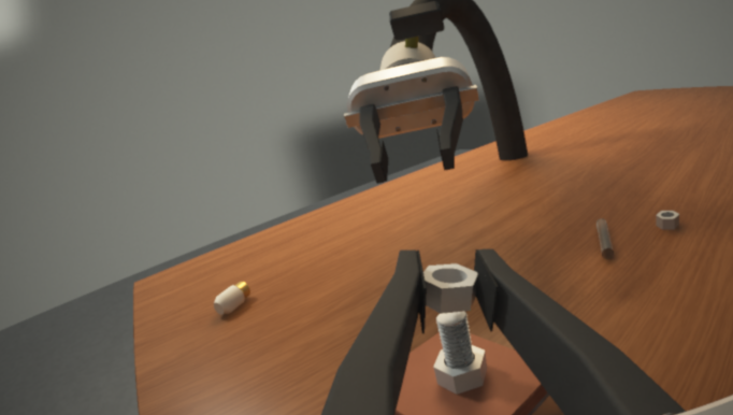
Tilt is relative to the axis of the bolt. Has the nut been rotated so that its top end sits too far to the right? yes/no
yes
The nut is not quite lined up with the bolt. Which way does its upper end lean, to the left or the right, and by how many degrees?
To the right, 13.1°
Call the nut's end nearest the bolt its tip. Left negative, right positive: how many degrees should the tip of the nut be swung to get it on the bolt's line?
13.1°
